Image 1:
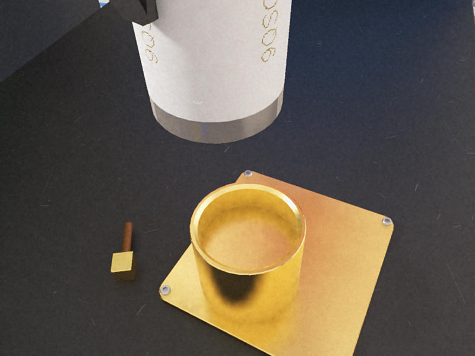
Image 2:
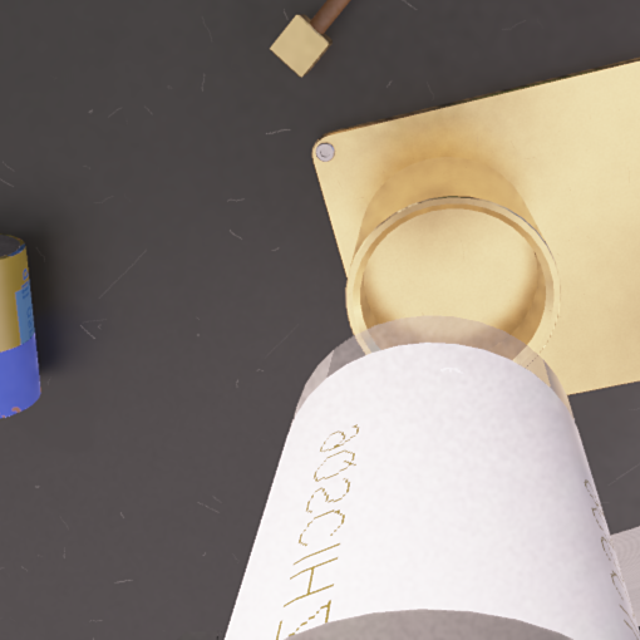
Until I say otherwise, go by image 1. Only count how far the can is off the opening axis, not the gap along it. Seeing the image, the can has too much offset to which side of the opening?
The left
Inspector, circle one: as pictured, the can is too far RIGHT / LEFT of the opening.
Left
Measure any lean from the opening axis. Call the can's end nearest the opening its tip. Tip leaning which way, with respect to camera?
Away from the camera.
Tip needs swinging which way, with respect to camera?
Toward the camera.
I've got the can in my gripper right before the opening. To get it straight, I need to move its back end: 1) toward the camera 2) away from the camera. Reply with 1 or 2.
2
